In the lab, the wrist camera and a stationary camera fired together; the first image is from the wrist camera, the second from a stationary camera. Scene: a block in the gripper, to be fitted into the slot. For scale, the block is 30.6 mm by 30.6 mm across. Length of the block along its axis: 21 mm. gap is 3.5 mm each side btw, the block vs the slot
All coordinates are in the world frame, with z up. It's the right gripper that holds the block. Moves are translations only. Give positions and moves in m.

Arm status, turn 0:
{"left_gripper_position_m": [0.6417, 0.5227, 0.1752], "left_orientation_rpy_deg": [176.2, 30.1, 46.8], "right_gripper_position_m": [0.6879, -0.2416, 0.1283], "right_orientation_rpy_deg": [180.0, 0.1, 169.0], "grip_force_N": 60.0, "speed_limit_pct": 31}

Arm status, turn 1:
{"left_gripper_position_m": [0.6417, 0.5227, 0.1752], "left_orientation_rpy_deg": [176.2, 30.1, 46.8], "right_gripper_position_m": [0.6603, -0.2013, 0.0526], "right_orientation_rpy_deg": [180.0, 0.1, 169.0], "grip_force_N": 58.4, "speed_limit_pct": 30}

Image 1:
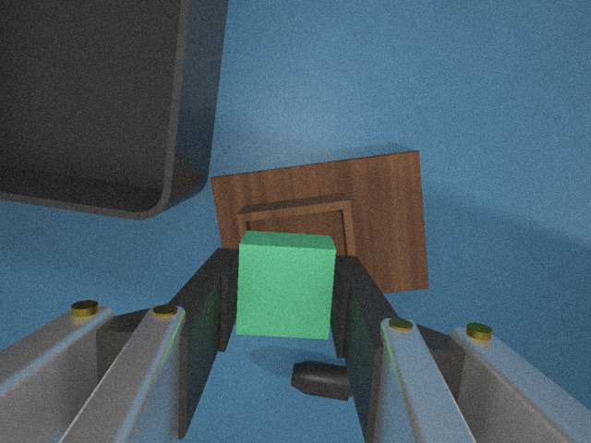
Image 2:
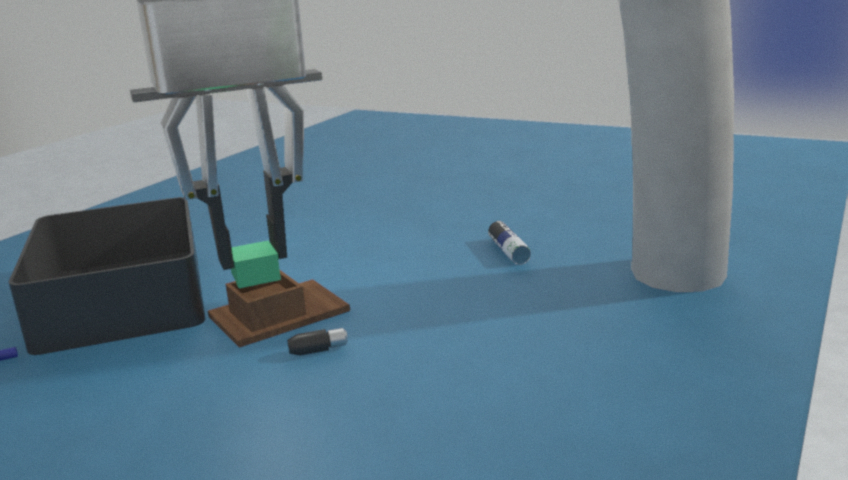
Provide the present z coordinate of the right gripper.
0.0526
